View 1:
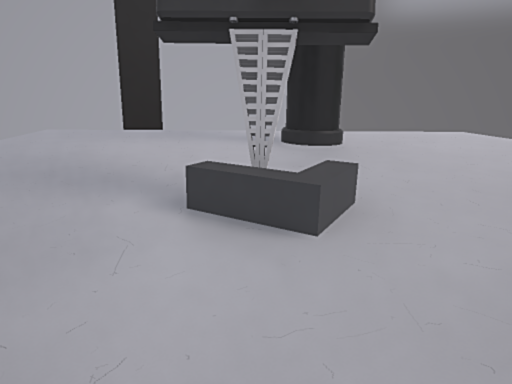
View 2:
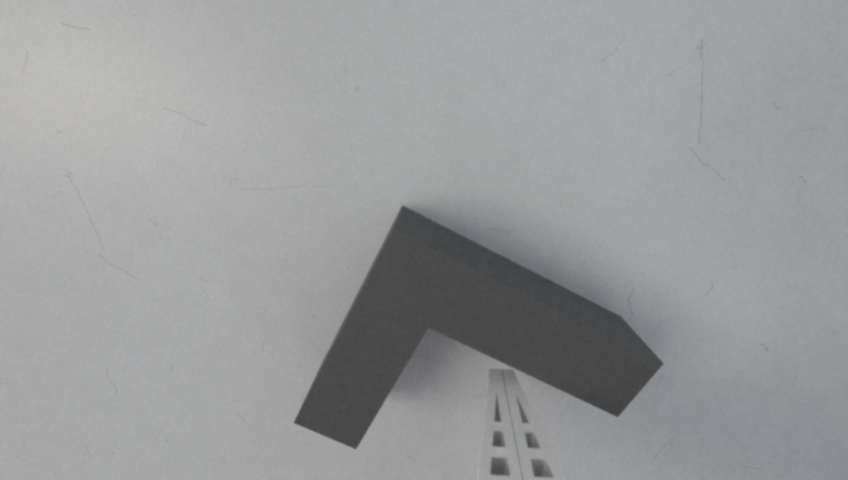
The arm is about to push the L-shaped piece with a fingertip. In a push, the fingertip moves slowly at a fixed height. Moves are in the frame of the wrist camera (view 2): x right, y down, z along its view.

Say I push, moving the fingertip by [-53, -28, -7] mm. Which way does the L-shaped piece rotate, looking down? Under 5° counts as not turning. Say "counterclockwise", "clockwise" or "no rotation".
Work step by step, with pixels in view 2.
The push goes from [499, 379] to [318, 291].
In view 2, it goes mostly left.
The center of mass is at [451, 323]. Projected to the push's height, it's at [452, 333].
The push's line passes below the center of mass.
Pushing left, below the center of mass, turns it clockwise.
Answer: clockwise

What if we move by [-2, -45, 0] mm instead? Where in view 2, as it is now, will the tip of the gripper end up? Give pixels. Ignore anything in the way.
[494, 229]
